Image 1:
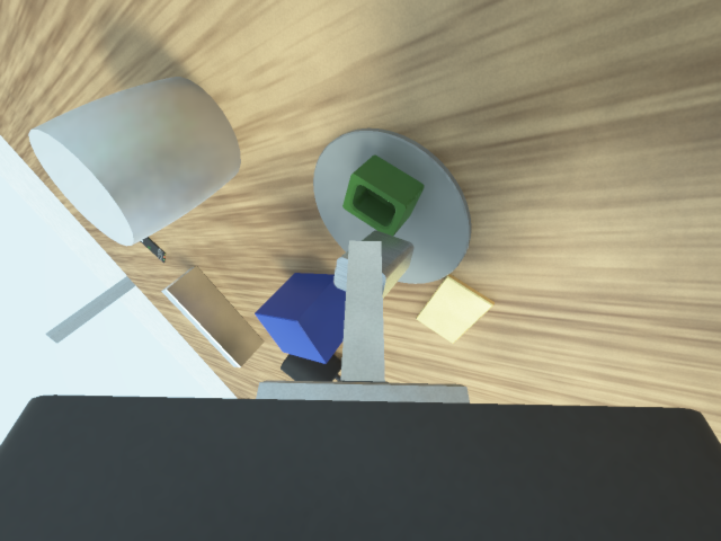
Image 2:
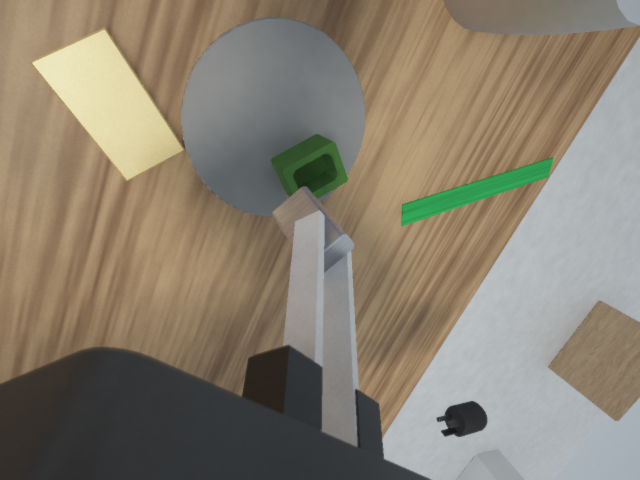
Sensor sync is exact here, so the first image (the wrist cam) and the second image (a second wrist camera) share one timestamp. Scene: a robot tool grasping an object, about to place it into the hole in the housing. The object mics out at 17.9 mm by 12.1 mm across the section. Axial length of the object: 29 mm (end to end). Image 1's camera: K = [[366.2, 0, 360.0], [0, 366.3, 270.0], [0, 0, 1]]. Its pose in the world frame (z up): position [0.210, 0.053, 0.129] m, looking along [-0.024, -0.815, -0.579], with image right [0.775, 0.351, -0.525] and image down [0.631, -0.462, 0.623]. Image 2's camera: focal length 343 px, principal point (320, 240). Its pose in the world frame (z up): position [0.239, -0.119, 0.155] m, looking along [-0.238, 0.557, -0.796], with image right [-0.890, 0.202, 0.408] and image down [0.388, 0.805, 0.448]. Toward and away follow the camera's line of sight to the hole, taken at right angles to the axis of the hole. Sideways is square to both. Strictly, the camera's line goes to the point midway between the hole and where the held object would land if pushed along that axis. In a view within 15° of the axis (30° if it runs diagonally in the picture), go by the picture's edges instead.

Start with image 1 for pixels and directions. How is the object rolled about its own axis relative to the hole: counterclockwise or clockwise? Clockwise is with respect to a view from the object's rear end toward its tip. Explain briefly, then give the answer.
Across its tip, its midline runs from (371, 242) to (410, 256)
Matched to the hole, that would run from (373, 238) to (408, 261)
So it's rolled about 15° counterclockwise
Answer: Counterclockwise

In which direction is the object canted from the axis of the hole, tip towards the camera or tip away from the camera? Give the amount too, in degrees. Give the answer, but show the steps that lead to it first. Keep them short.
Tip at (390, 249)
10 mm back along its center line: (380, 259)
If it were straight, that would be at (377, 265)
The difference has a component of 5.4 px towards the camera
At about 1.68 px/mm, that's 5.4 / 1.68 = 3.2 mm
Its rear end leans asin(3.2 / 10) = 19° that way, so its tip points away from the camera
Answer: 19° away

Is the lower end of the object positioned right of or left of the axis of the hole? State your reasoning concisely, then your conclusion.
Tip at (390, 249), hole at (372, 207)
Gap along the axis ≈ 13.7 mm
Pushed straight in, it lands at (406, 230)
Its miss has a component of 40.7 px right
Scale that way ≈ 2.41 px/mm
Offset = 40.7 / 2.41 = 16.9 mm
Answer: Right

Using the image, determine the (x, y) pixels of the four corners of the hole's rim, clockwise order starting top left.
(356, 183), (396, 208), (386, 230), (350, 206)

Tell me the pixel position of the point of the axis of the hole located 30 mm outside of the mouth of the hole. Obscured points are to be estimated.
(331, 249)

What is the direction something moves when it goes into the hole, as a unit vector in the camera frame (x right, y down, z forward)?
[0.53, -0.62, 0.58]

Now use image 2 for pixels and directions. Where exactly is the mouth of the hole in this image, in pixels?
(316, 175)

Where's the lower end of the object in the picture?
(293, 205)

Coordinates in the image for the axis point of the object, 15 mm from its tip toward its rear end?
(312, 230)

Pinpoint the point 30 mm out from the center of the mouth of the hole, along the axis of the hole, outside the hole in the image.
(349, 199)

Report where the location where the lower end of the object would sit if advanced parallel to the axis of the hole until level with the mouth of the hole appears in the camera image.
(282, 194)
